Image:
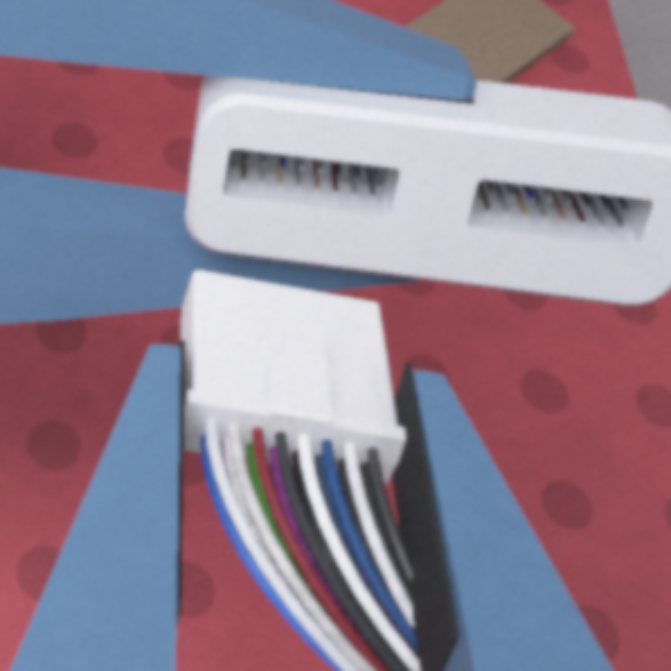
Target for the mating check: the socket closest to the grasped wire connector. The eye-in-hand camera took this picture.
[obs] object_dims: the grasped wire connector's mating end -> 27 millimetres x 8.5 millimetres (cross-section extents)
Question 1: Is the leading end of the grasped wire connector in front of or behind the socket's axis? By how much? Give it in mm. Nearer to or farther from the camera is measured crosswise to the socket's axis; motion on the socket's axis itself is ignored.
Behind, 4.5 mm
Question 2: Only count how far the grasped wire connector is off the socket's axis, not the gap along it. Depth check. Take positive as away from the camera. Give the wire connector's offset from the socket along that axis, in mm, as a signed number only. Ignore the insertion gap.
+4.5
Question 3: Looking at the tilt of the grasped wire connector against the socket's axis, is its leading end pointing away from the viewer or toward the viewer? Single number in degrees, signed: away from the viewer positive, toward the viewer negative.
-9.6
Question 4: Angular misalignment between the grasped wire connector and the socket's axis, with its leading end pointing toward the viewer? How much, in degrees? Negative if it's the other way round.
9.6
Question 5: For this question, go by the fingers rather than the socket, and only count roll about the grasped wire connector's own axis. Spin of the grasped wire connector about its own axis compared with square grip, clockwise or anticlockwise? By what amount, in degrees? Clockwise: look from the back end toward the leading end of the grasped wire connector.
Clockwise, 6.0°
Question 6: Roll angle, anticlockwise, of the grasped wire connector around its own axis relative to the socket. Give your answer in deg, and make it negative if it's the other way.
-6.0
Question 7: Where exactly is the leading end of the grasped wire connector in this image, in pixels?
(279,306)
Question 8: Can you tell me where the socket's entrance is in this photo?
(310,182)
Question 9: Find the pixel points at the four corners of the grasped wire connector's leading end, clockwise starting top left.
(194,268), (380,302), (361,344), (180,311)
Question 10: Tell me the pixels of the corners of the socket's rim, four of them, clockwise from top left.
(229,147), (401,168), (389,216), (221,195)
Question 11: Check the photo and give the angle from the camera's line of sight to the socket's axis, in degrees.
27.8°
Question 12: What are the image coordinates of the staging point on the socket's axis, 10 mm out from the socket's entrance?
(312,212)
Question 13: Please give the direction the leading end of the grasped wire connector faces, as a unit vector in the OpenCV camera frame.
[0.08, -0.63, 0.77]
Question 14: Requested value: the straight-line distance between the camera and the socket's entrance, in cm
20.7 cm
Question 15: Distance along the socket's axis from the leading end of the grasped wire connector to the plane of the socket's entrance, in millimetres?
29.3 mm
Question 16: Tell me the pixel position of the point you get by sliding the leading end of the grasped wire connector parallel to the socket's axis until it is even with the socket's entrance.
(275,208)
